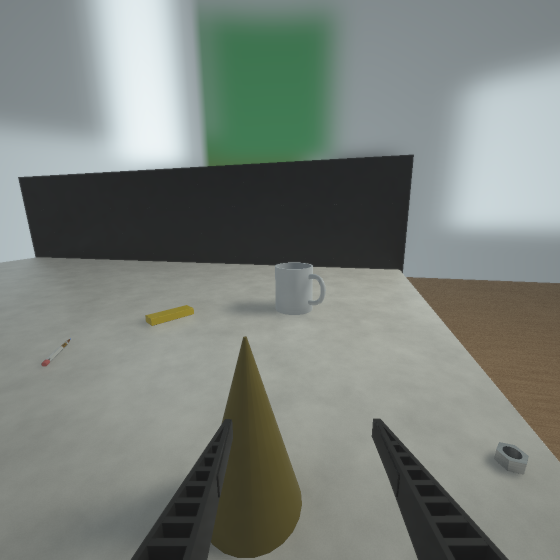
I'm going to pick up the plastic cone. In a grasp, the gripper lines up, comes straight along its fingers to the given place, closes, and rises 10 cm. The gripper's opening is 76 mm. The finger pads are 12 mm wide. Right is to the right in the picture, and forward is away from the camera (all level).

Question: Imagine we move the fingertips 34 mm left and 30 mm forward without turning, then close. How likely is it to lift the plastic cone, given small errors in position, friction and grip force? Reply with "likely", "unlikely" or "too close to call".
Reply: likely

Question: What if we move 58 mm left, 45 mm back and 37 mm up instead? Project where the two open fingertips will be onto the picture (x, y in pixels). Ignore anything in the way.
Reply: (44, 436) and (255, 435)
